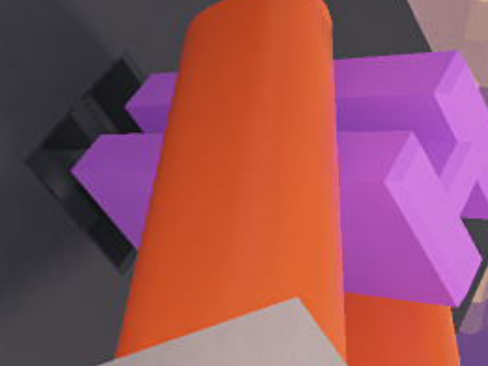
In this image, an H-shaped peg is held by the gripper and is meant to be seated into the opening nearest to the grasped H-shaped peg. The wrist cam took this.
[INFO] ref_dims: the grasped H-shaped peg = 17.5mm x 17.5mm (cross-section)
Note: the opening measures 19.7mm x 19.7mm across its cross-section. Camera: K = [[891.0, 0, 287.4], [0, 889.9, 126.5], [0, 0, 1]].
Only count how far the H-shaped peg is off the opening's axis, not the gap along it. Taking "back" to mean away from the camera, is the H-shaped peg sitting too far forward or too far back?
too far back
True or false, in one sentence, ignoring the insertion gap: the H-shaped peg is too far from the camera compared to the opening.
True, it is too far from the camera.
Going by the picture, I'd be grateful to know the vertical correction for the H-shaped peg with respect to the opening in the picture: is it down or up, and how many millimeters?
Up, 0.9 mm
